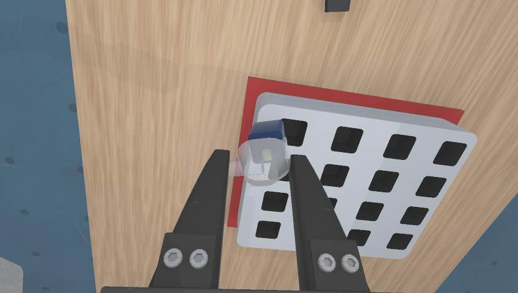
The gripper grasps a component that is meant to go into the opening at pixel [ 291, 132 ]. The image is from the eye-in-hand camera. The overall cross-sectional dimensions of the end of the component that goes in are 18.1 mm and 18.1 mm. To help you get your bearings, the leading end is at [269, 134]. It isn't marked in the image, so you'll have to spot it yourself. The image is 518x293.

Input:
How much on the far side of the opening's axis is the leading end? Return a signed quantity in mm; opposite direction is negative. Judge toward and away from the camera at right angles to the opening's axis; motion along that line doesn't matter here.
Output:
-8.1
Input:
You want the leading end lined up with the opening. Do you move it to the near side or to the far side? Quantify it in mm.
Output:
8.1 mm to the far side
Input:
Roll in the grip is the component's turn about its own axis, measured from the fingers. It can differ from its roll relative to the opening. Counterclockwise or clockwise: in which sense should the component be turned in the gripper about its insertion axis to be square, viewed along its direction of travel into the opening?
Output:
Clockwise
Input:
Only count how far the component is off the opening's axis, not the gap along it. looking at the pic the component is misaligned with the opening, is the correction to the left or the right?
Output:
to the right
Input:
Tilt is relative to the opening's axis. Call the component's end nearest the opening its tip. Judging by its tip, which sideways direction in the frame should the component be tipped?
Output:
Left
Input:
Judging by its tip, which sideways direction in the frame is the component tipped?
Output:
Right
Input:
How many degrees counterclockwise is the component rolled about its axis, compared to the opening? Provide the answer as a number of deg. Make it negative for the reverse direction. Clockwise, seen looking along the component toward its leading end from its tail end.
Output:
19
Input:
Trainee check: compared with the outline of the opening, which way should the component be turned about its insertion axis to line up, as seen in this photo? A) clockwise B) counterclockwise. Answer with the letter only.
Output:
A
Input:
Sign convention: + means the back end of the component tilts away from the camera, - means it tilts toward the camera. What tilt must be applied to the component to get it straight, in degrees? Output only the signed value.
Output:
+5
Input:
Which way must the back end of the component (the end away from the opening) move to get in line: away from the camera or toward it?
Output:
Away from the camera
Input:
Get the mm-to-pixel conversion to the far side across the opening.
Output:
1.4
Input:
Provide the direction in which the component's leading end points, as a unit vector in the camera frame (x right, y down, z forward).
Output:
[0.13, -0.41, 0.90]
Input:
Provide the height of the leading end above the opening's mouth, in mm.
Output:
10.1
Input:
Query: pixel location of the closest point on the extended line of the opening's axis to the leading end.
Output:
[294, 139]
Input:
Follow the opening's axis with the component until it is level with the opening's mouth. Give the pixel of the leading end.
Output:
[268, 128]
